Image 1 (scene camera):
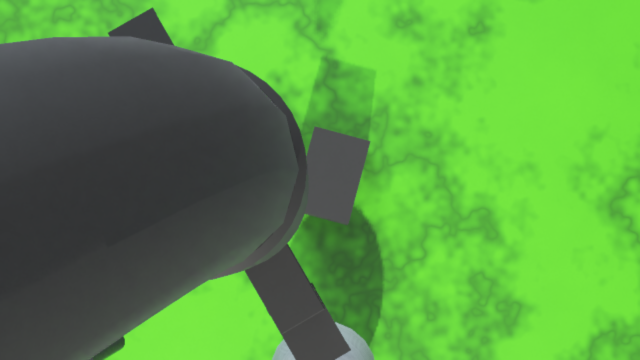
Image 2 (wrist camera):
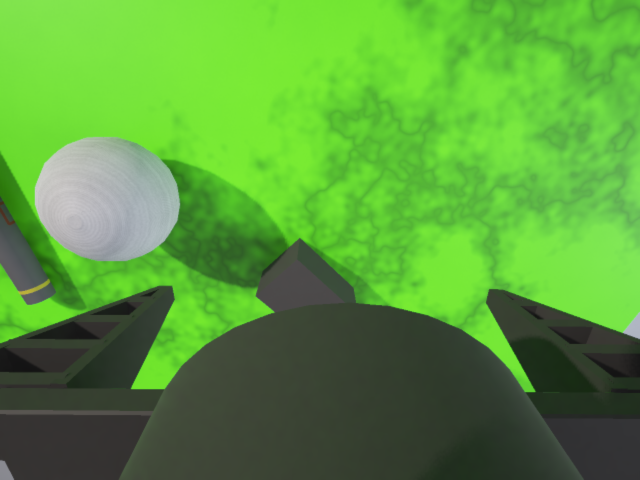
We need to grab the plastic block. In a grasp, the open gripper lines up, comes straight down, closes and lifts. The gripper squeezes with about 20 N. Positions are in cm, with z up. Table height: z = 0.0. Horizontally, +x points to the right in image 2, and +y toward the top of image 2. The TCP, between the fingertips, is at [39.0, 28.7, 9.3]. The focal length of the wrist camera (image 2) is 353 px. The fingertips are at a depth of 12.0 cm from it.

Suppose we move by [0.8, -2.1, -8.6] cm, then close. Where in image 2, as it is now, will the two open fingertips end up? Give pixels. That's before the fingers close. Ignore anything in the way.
[247, 243] and [429, 246]

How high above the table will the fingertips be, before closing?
0.7 cm

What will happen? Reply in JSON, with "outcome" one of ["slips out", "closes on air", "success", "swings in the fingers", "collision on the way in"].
{"outcome": "slips out"}

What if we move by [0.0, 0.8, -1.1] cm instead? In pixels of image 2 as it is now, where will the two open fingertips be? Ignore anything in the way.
[181, 255] and [478, 258]

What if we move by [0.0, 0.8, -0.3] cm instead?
[173, 267] and [487, 271]
